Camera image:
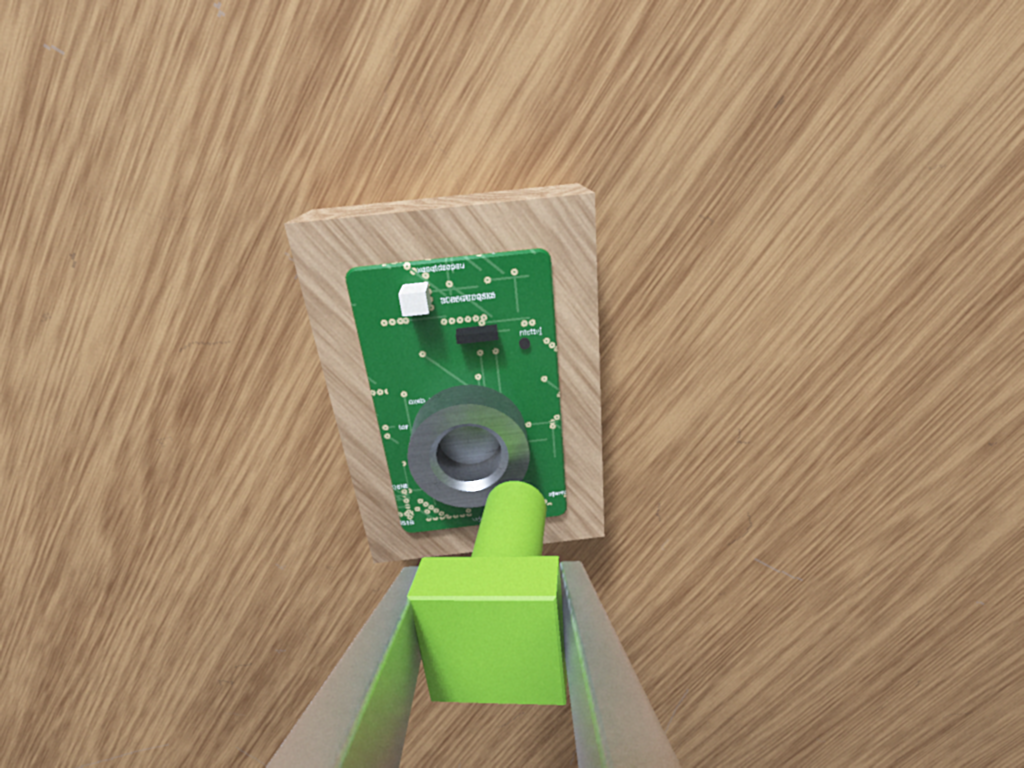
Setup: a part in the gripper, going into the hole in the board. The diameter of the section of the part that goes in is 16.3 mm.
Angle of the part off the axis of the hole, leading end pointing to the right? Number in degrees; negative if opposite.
+10
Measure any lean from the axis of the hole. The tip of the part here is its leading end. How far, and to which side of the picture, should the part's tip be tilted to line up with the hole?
10° to the left
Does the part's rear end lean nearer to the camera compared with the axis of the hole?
yes
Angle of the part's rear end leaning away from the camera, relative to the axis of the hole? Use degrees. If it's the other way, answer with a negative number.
-2
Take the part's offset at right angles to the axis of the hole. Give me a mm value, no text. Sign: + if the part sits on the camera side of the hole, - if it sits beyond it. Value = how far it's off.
-11
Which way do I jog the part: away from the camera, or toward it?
toward
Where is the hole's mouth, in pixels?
(469, 458)
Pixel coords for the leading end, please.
(516, 507)
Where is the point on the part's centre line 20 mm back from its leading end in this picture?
(507, 556)
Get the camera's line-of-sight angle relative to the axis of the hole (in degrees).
33
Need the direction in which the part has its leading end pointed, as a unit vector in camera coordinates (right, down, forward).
[0.10, -0.39, 0.92]
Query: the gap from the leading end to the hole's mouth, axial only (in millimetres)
8
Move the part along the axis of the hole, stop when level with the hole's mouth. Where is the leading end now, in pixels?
(514, 490)
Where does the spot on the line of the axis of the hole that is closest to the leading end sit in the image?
(468, 474)
